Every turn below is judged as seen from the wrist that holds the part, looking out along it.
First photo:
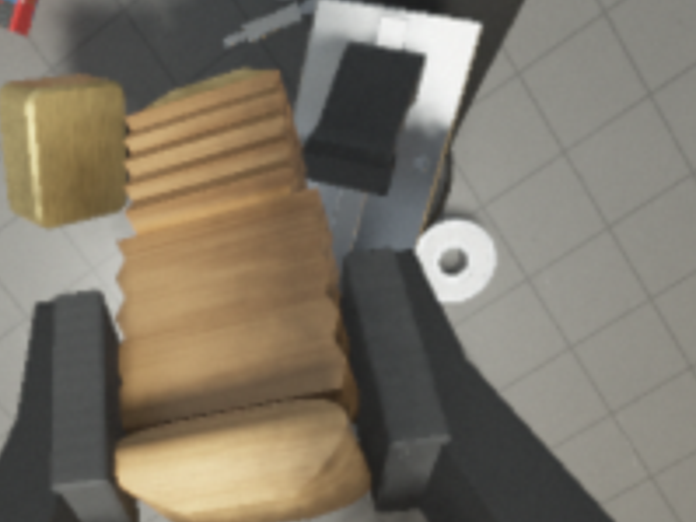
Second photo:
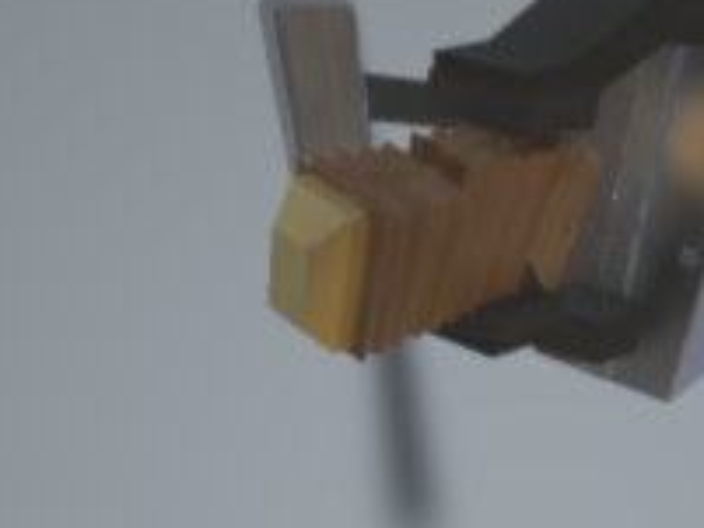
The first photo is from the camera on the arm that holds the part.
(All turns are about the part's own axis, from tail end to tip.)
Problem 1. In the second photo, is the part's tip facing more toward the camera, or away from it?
Toward
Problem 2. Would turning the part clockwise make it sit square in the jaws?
Yes
